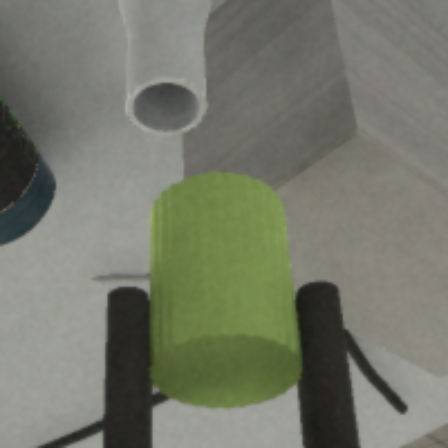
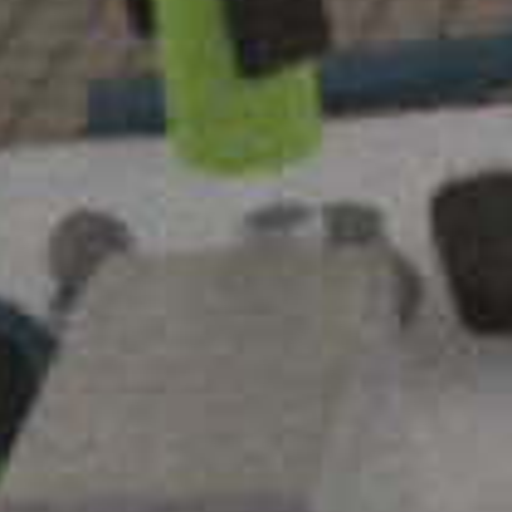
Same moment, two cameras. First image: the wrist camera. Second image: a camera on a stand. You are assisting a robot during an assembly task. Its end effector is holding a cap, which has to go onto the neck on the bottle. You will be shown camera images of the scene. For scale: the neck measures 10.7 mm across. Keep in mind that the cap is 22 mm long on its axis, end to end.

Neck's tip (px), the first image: (166, 108)
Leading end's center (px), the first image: (217, 216)
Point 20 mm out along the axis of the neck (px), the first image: (167, 228)
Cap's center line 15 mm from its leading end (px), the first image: (222, 316)
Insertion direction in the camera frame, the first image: [-0.01, -0.77, 0.64]
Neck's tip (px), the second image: (279, 218)
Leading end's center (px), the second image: (247, 147)
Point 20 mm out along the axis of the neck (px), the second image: (261, 59)
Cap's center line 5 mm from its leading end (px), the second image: (243, 106)
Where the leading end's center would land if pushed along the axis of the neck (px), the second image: (258, 249)
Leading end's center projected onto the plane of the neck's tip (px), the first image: (213, 144)
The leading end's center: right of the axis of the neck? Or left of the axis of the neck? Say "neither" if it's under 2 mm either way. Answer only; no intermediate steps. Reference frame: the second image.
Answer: Left
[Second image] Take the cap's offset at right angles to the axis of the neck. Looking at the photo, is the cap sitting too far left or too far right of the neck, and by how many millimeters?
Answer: Too far left, 2.7 mm
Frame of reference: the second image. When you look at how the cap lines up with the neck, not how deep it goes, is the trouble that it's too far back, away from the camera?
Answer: No
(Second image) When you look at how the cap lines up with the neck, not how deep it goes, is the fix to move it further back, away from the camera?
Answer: Yes
